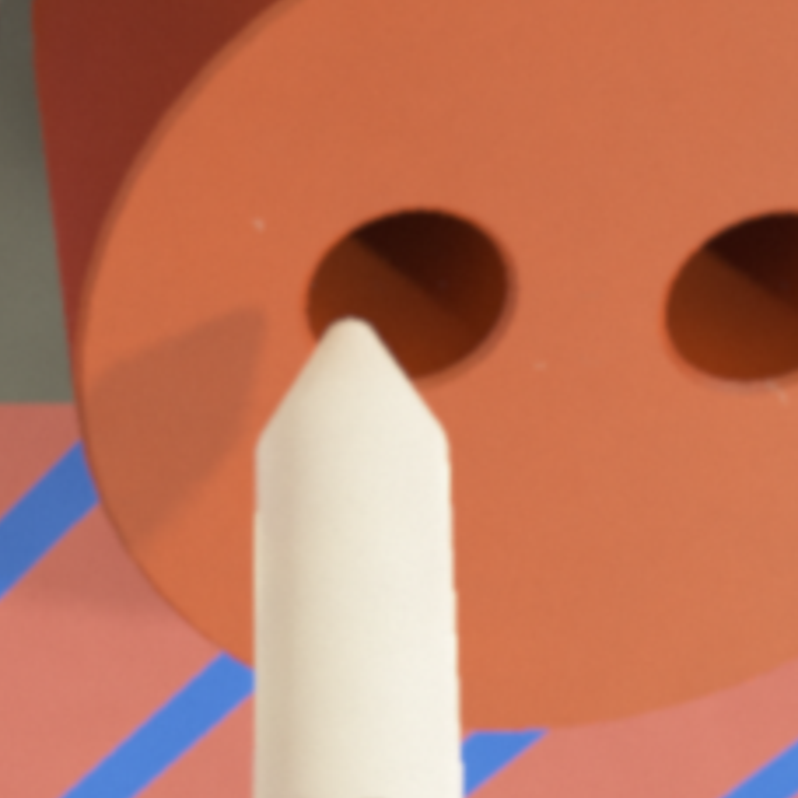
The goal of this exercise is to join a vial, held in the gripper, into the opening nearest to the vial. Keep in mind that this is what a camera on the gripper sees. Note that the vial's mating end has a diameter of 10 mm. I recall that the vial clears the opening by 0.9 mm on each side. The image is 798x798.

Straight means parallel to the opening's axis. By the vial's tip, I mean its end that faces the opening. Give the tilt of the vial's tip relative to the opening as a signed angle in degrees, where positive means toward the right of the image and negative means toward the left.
+8°
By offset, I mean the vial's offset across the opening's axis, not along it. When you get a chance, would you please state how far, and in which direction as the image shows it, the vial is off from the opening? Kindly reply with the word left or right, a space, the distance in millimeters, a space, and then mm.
left 3.6 mm
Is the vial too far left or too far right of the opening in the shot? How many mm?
Left, 3.6 mm
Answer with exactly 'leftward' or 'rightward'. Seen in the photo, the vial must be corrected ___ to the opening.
rightward
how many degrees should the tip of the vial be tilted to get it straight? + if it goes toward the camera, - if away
-7°
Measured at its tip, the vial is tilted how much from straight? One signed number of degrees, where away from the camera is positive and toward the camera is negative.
-7°
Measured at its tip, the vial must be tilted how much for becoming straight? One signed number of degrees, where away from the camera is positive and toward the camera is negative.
+7°
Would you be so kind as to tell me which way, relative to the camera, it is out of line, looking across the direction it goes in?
Toward the camera
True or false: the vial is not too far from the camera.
True
